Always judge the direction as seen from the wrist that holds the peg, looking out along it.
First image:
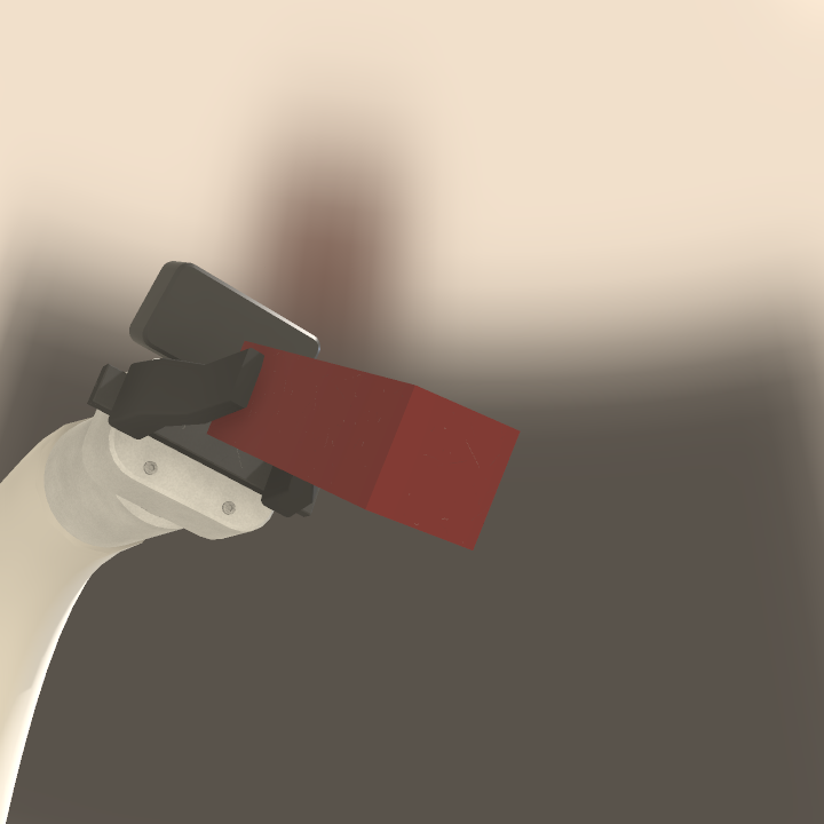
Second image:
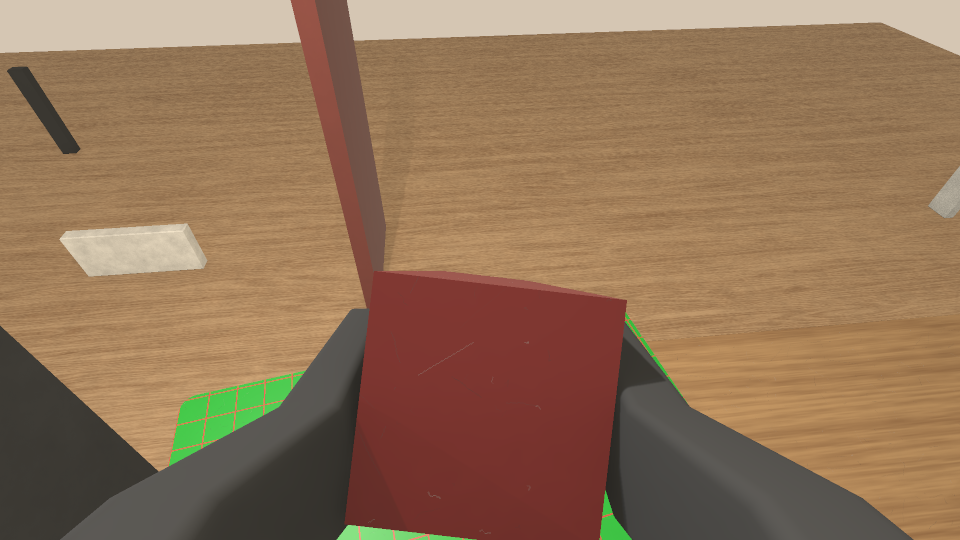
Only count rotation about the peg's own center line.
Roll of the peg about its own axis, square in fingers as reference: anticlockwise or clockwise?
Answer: clockwise
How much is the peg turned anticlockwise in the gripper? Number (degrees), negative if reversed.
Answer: -6.6
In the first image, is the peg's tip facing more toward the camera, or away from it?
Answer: toward
